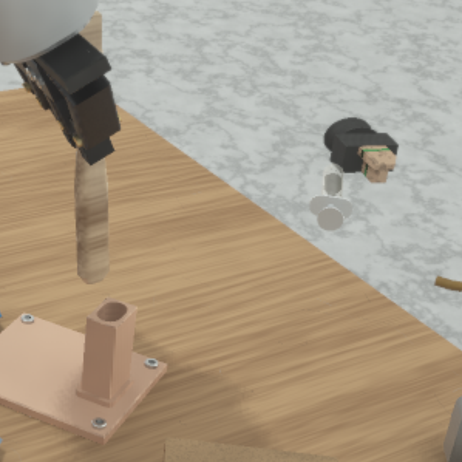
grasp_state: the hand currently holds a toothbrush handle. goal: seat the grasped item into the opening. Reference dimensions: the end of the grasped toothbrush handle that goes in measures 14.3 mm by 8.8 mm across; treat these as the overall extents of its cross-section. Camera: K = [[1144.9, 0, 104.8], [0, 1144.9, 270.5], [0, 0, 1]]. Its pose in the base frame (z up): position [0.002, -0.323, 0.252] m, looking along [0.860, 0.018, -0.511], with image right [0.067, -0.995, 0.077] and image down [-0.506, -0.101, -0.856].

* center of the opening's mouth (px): (112, 311)
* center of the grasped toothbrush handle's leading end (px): (93, 280)
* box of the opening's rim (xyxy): [96, 302, 127, 321]
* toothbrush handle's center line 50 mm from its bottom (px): (90, 168)
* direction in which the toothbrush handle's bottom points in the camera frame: [0.02, 0.89, 0.46]
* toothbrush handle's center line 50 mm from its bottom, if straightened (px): (102, 171)
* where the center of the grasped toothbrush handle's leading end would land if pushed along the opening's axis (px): (92, 293)
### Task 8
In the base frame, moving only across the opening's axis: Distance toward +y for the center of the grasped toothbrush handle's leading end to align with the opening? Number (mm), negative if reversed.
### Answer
-9.0
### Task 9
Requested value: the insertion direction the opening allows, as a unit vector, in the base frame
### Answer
[0.00, 0.00, -1.00]
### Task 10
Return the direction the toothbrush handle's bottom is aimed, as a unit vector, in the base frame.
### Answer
[-0.05, -0.10, -0.99]
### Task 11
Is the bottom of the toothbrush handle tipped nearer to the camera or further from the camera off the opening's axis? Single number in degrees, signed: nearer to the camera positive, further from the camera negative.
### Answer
3
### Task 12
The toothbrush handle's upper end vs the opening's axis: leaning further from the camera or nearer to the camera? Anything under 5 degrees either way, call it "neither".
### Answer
neither
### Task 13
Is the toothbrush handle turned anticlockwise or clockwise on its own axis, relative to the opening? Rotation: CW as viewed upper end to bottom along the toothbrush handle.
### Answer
clockwise
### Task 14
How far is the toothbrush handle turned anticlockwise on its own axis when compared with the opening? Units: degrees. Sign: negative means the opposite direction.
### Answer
-29
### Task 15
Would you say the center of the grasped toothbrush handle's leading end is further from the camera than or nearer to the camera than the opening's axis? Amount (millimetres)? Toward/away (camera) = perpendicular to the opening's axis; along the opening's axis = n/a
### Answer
further, 12.7 mm
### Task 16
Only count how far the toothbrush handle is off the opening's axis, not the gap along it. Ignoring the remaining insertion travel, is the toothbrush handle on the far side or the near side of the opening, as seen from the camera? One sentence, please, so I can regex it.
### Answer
It is on the far side.
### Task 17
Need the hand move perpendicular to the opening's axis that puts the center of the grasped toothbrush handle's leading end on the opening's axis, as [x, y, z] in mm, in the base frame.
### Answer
[-12.5, -9.0, 0.0]
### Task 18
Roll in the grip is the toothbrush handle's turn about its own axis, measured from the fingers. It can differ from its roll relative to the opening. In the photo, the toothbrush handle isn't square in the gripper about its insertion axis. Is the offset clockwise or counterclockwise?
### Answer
Counterclockwise
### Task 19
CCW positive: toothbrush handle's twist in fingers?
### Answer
+10°
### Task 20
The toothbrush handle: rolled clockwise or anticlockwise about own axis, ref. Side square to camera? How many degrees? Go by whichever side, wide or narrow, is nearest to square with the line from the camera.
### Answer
anticlockwise, 32 degrees
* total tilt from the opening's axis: 6 degrees
